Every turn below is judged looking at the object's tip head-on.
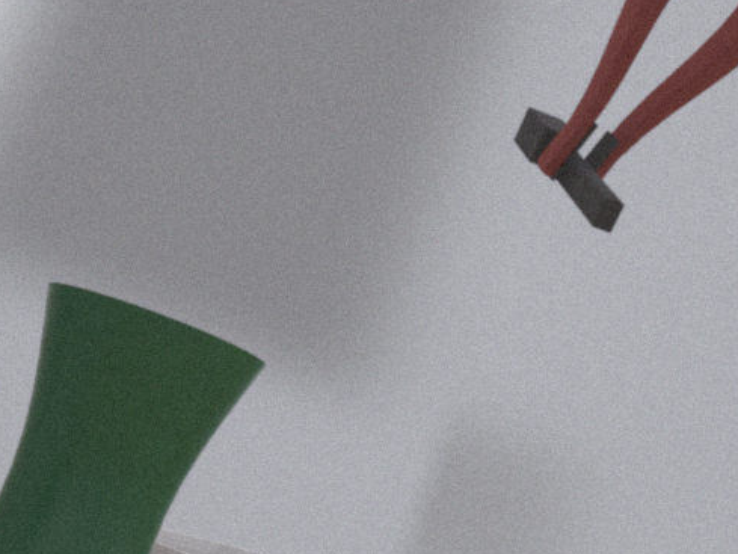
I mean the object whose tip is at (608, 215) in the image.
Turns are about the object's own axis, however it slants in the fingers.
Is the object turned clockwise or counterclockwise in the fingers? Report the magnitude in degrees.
14° counterclockwise
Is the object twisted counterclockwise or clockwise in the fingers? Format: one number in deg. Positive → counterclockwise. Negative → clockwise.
+14
